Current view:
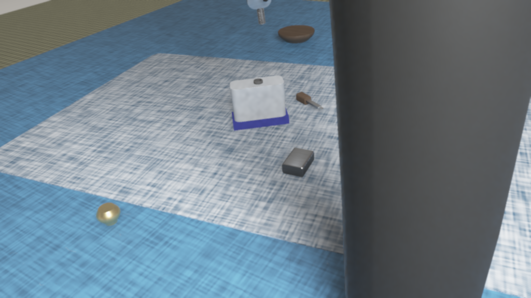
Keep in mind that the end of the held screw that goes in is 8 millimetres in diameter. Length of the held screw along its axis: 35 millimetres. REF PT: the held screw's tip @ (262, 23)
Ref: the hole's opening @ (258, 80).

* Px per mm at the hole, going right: 0.8
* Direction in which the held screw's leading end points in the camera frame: [0.12, 0.79, 0.60]
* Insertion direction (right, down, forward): [0.08, 0.84, 0.54]
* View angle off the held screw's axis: 69.5°
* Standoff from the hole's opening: 67 mm
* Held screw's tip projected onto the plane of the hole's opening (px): (266, 80)
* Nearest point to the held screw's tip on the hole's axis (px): (252, 23)
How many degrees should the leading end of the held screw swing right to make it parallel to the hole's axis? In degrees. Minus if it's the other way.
-2.8
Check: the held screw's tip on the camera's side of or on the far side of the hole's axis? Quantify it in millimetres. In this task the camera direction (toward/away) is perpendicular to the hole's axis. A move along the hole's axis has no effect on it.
Hard to tell from this view: somewhere between 11 mm to the camera's side and 2 mm to the far side. I'd look again from closer, or from another side.
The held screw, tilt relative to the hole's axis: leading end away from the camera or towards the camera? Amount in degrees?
Can't tell exactly from this view: probably between 2.0° towards and 26.0° away. I'd look again from closer, or from another side.
